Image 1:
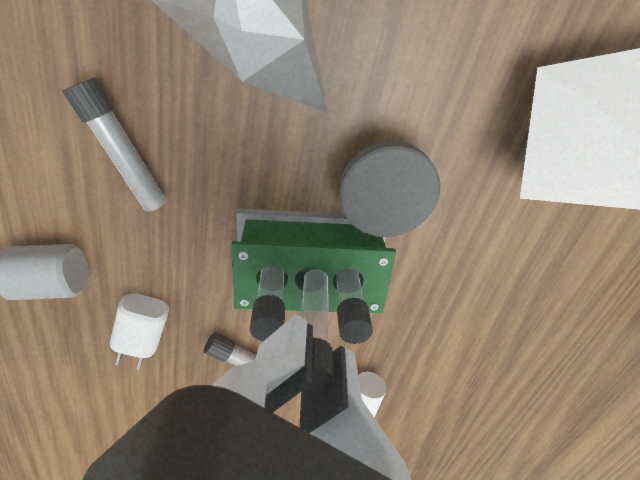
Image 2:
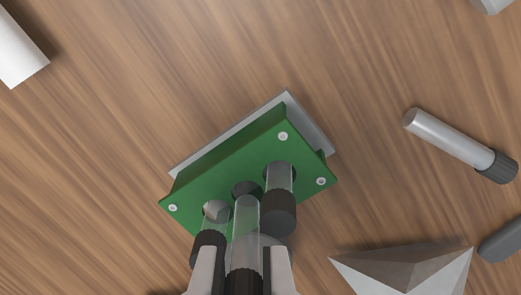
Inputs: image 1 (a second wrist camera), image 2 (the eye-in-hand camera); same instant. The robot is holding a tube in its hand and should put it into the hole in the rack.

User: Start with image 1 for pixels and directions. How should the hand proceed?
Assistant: Swing the tube's rear end 2 deg right and 2 deg farther from the camera, pivoting on its tip. Move the tube 2.8 mm left and 2.9 mm farther from the camera. Then guide it straight in.
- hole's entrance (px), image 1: (310, 280)
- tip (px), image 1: (316, 277)
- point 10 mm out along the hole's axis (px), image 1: (310, 293)
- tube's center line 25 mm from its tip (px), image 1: (315, 312)
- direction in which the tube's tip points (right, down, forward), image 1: [0.00, -0.50, 0.86]
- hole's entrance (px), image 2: (247, 193)
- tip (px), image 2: (247, 203)
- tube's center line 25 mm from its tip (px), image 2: (245, 240)
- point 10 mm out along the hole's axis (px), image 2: (245, 207)
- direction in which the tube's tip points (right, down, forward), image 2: [0.00, -0.50, 0.86]
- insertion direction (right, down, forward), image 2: [0.06, -0.50, 0.86]
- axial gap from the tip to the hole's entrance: 1.9 mm
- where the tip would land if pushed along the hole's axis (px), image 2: (247, 200)
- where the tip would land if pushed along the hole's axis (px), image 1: (315, 275)
